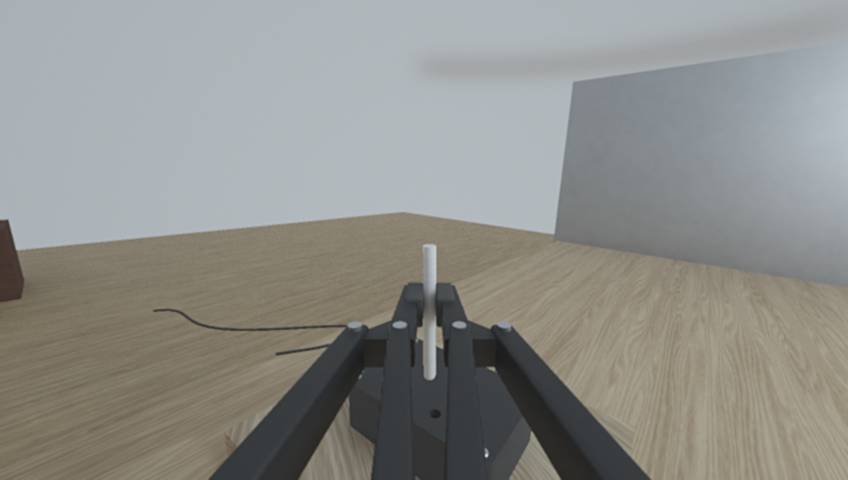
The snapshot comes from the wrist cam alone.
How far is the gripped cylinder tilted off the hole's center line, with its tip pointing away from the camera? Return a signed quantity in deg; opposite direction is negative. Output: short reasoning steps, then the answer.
Tip at (429, 378)
50 mm back along its center line: (429, 283)
If it were straight, that would be at (433, 283)
The difference has a component of 0.1 px further from the camera
At about 0.74 px/mm, that's 0.1 / 0.74 = 0.1 mm
Its upper end leans asin(0.1 / 50) = 0° that way
Answer: 0
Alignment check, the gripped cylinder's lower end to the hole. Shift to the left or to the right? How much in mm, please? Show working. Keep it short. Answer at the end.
Tip at (429, 378), hole at (435, 413)
Gap along the axis ≈ 19.9 mm
Pushed straight in, it lands at (428, 413)
Its miss has a component of 6.8 px to the left
Scale that way ≈ 1.96 px/mm
Offset = 6.8 / 1.96 = 3.5 mm
Answer: 3.5 mm right
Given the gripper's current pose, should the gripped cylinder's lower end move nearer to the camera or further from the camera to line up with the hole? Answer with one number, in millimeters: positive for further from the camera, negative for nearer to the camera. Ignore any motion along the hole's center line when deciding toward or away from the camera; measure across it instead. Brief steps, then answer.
Tip at (429, 378), hole at (435, 413)
Gap along the axis ≈ 19.9 mm
Pushed straight in, it lands at (428, 413)
Its miss has a component of 0.1 px further from the camera
Scale that way ≈ 1.46 px/mm
Offset = 0.1 / 1.46 = 0.1 mm
Answer: -0.1
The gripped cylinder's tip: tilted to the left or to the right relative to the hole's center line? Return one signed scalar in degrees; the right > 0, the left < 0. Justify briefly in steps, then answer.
Tip at (429, 378)
50 mm back along its center line: (429, 283)
If it were straight, that would be at (433, 283)
The difference has a component of 3.8 px to the left
At about 2.16 px/mm, that's 3.8 / 2.16 = 1.8 mm
Its upper end leans asin(1.8 / 50) = 2° that way, so its tip points to the right
Answer: 2
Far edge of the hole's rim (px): (435, 409)
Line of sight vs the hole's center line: 49°
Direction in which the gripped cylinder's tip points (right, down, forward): [0.00, 0.98, 0.22]
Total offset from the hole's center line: 3.5 mm
